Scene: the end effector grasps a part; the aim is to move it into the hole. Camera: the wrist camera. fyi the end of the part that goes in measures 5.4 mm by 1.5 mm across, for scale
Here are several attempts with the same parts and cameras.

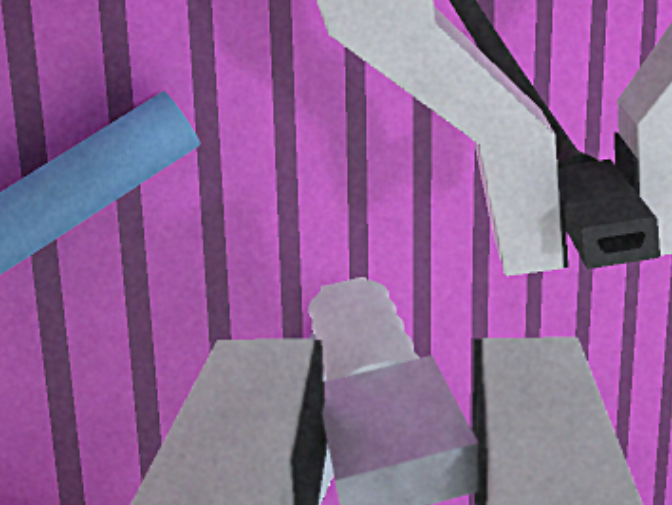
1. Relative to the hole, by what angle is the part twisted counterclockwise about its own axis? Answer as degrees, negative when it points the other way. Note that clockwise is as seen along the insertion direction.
1
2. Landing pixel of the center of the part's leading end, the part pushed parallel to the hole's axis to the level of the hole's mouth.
(343, 280)
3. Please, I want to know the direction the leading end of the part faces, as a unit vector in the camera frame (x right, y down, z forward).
[-0.21, -0.10, 0.97]
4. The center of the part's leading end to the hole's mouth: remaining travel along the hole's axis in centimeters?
0.18 cm

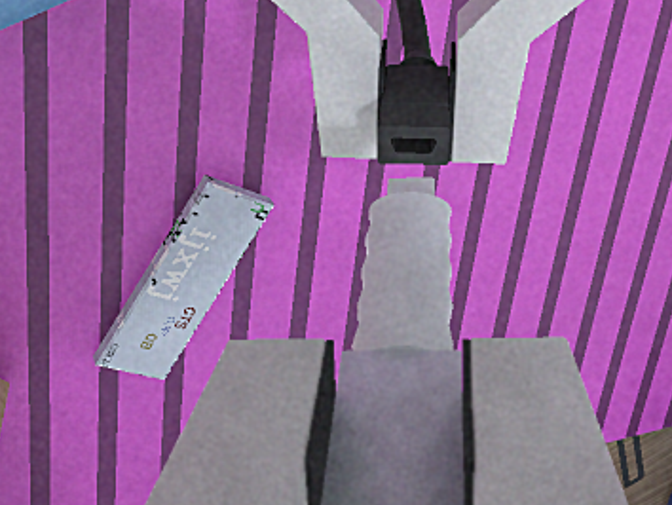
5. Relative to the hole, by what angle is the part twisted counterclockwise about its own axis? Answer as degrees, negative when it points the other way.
1
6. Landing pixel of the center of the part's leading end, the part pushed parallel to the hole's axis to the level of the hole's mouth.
(415, 126)
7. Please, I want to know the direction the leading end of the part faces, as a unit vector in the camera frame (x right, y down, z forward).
[-0.01, -0.43, 0.90]
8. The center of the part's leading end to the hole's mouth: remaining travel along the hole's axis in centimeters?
1.64 cm

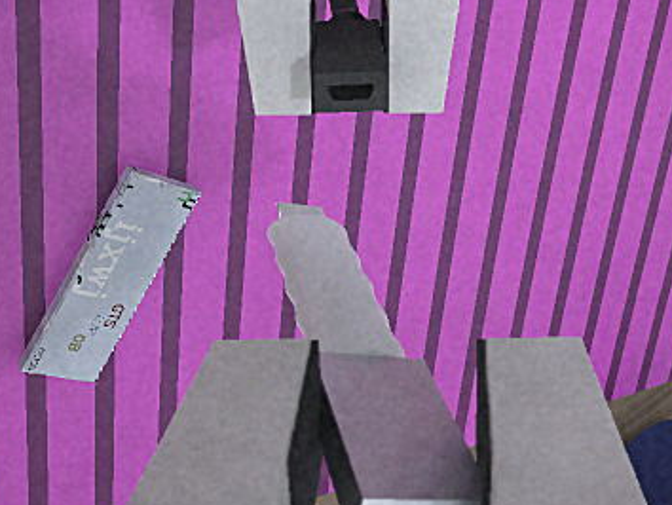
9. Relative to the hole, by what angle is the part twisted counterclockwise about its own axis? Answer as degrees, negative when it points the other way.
-17
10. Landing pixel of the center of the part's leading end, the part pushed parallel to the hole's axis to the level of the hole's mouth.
(302, 145)
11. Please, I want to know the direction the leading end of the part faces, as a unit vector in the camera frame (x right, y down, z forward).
[-0.32, -0.35, 0.88]
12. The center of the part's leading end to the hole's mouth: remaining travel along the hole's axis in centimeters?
1.82 cm

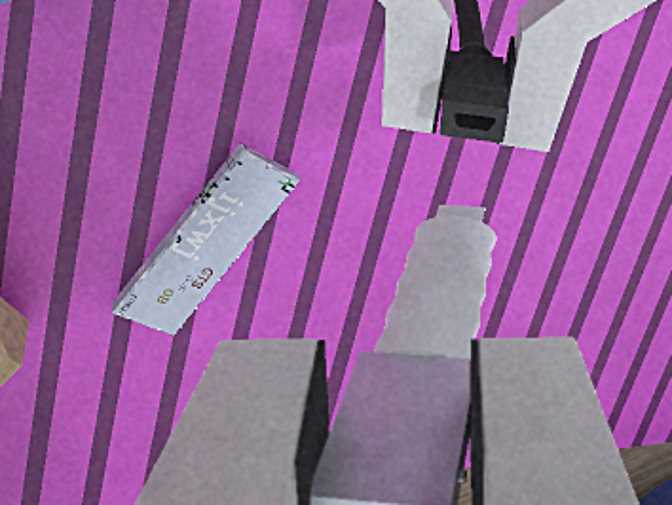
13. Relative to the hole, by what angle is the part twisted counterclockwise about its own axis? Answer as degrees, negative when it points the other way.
8
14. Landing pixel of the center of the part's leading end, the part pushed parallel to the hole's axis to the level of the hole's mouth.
(463, 115)
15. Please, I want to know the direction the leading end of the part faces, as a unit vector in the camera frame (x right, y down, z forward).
[0.12, -0.34, 0.93]
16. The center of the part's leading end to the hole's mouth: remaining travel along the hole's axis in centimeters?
2.99 cm

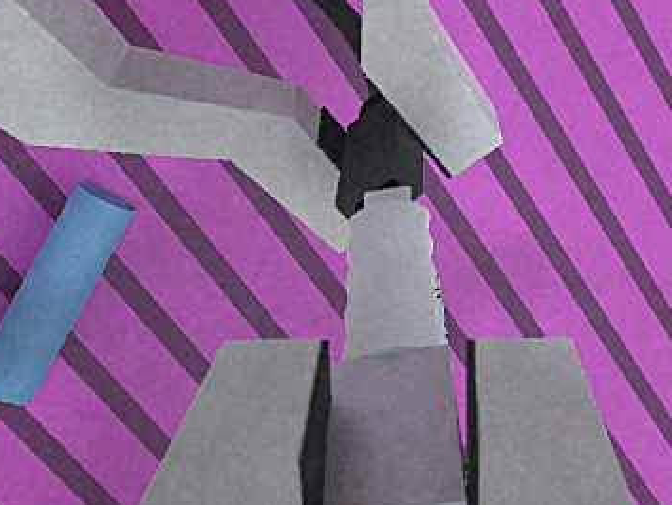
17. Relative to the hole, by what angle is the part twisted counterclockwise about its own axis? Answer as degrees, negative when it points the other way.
-30
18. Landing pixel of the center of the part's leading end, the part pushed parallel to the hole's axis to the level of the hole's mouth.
(388, 193)
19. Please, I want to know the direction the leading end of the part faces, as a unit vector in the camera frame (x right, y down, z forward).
[-0.08, -0.39, 0.92]
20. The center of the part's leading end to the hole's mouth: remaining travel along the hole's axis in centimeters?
0.03 cm

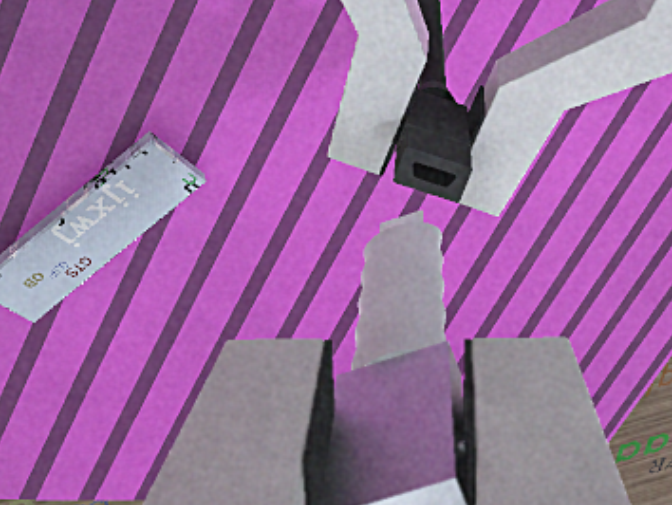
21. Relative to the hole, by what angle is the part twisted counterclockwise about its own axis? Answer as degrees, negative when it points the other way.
38
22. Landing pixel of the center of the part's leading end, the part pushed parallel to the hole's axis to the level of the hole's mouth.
(407, 166)
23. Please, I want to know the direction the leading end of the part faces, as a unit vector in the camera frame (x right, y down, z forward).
[-0.04, -0.30, 0.95]
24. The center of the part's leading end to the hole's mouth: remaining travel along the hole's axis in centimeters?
1.57 cm

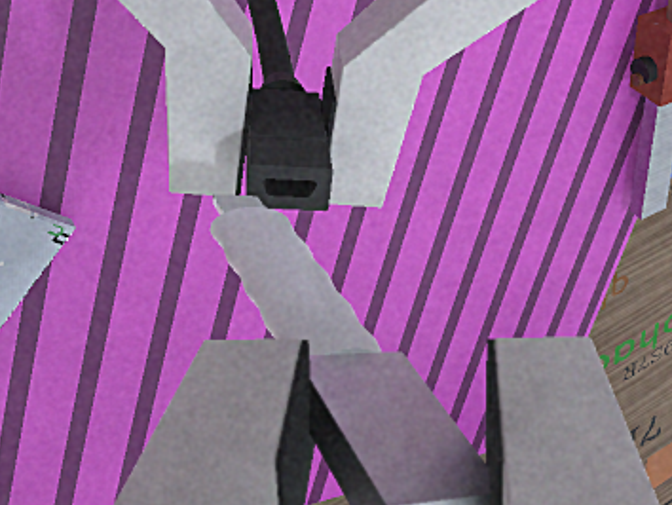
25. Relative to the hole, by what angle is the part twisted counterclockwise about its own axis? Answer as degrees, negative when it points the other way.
-10
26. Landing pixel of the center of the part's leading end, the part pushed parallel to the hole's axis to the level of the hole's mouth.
(233, 196)
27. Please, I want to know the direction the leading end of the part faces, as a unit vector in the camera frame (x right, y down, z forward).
[-0.48, -0.39, 0.79]
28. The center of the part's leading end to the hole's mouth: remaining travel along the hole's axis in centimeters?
0.10 cm

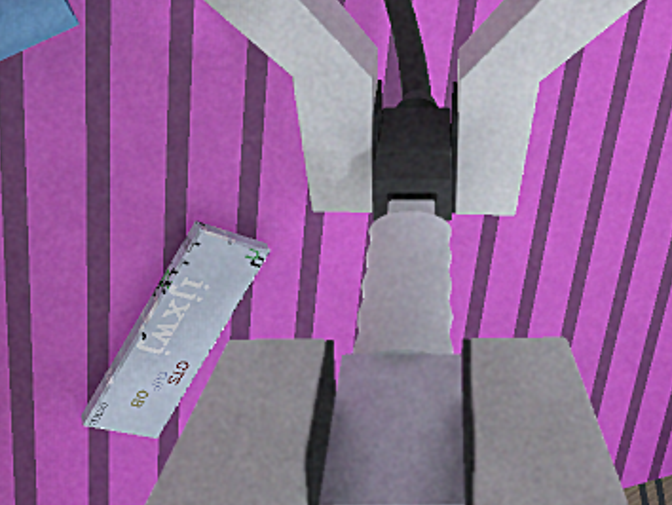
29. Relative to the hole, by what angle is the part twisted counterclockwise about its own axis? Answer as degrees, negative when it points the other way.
0
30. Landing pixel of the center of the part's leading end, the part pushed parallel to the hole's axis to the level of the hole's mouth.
(412, 200)
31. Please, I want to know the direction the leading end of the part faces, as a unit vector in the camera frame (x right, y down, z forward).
[-0.01, -0.36, 0.93]
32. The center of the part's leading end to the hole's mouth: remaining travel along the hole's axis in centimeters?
0.14 cm
